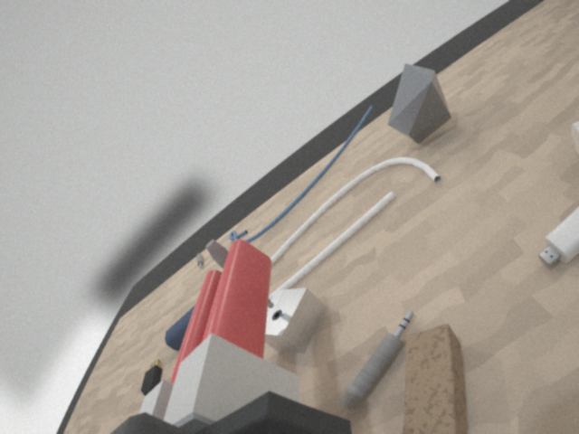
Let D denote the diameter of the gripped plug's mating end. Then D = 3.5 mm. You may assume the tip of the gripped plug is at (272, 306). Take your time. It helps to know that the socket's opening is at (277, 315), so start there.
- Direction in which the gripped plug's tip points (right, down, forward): [0.59, 0.72, 0.35]
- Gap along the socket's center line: 5.6 mm
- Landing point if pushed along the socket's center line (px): (278, 312)
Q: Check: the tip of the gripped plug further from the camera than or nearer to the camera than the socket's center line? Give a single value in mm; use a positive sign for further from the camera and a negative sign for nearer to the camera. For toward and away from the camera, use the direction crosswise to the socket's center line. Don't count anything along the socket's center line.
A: 0.8
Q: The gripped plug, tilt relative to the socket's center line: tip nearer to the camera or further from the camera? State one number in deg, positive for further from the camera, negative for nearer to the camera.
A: 1
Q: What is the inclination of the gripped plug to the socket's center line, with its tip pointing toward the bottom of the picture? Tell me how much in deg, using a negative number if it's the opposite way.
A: 2
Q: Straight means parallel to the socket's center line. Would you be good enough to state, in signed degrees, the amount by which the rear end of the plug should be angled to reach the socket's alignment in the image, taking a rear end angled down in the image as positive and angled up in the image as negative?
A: +2°
